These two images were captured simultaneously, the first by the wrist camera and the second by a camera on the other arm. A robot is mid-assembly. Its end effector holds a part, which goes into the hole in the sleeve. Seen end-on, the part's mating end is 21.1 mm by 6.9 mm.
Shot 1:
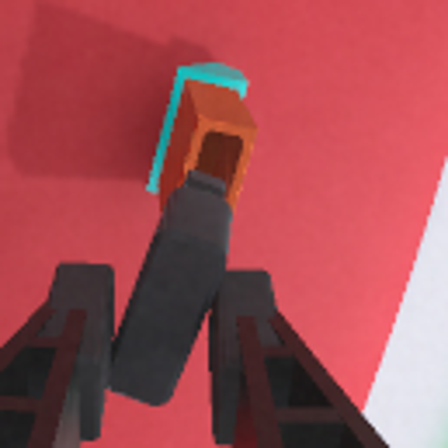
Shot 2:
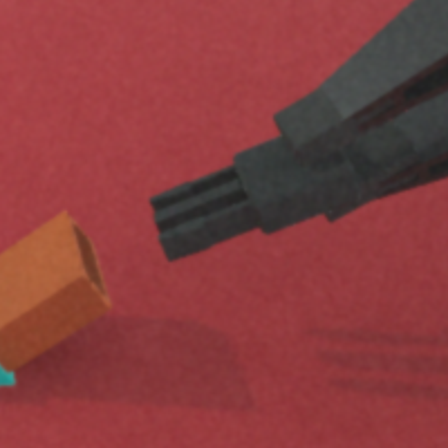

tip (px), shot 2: [158, 229]
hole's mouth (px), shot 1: [210, 186]
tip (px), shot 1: [189, 223]
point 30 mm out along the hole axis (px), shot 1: [231, 255]

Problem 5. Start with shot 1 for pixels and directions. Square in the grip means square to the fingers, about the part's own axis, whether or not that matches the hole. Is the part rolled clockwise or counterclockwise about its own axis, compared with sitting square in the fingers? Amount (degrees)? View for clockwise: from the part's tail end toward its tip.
clockwise, 17 degrees

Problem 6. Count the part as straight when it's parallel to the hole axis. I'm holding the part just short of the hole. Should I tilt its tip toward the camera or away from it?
Toward the camera.

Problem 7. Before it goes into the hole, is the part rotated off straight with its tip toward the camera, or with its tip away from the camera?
It's rotated with its tip away from the camera.
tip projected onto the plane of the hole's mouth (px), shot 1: [181, 188]
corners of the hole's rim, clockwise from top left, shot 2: [71, 220], [90, 241], [106, 297], [86, 275]
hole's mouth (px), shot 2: [88, 257]
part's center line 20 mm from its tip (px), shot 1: [178, 262]

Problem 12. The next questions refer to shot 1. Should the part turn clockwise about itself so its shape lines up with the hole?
no

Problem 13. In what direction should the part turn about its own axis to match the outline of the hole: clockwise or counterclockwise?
counterclockwise

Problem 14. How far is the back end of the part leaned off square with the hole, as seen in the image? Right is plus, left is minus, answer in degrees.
-8°

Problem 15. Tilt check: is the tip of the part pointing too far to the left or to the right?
right
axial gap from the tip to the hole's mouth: 16.4 mm
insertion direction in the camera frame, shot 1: [-0.07, -0.20, 0.98]
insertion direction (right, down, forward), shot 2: [-0.80, 0.53, 0.30]

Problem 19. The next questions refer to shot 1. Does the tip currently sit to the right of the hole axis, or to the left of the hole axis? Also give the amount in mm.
left, 5.5 mm

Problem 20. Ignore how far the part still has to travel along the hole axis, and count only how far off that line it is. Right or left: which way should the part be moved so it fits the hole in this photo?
right
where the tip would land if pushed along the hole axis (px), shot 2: [99, 267]
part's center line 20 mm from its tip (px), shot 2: [241, 196]

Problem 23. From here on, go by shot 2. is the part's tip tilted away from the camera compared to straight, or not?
no

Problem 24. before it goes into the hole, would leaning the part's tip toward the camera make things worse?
yes
